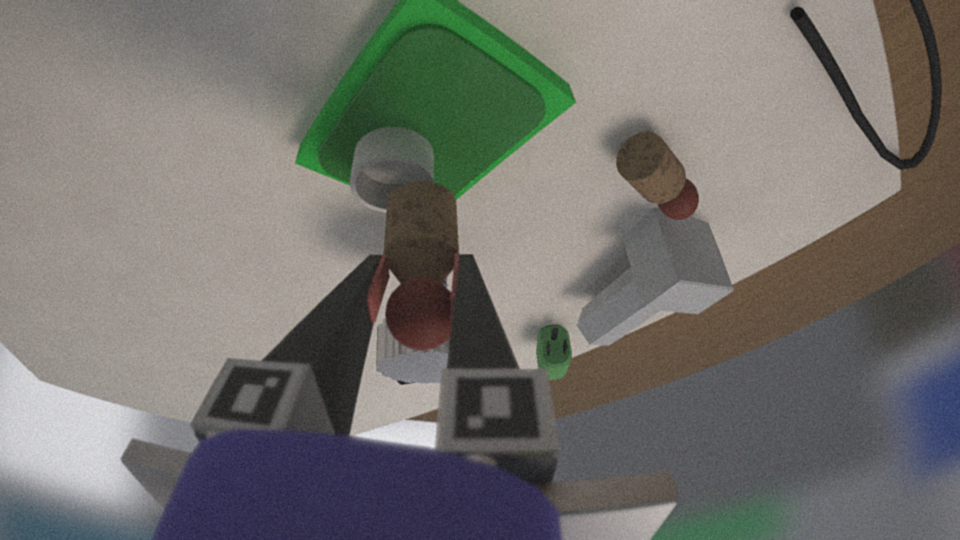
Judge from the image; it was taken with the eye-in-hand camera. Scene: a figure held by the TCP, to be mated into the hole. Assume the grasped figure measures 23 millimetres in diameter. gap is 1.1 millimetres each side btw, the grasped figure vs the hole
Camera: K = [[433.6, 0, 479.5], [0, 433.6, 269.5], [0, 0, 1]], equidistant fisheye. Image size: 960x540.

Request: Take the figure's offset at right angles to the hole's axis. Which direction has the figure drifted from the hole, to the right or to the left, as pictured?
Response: It has drifted to the right.
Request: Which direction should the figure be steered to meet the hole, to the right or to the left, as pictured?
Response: It should be steered to the left.
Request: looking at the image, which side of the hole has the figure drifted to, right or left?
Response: right
